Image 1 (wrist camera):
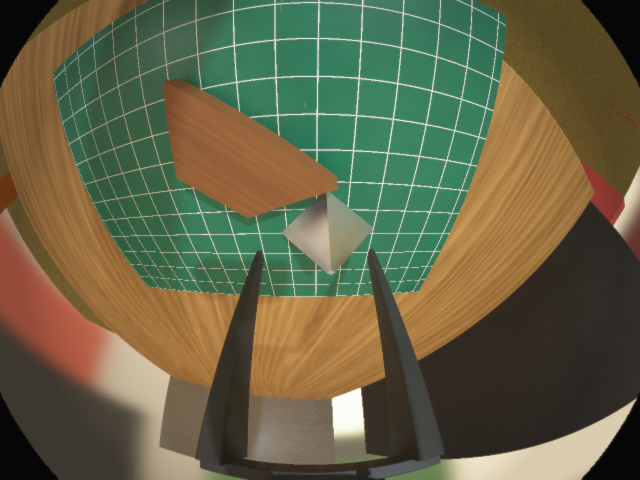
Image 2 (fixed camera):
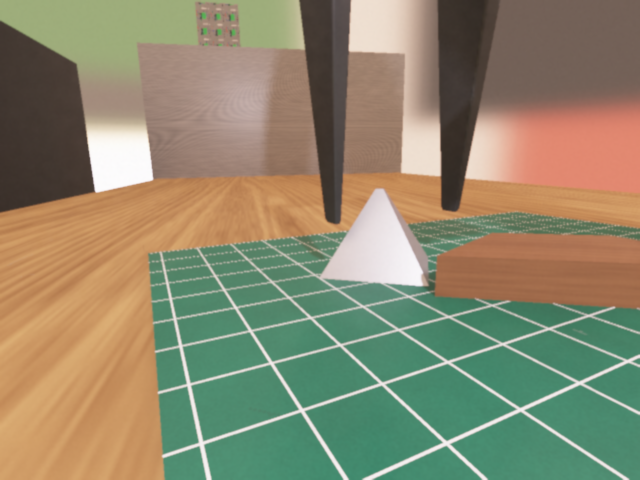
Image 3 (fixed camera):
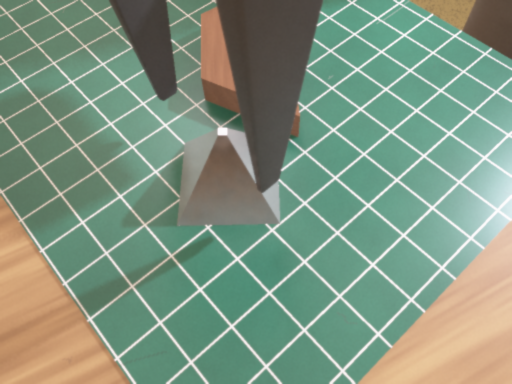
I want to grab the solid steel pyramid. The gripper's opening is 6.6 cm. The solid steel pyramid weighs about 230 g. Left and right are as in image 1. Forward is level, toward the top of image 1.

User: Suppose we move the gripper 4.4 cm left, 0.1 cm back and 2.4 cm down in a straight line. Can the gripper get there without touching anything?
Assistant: No.
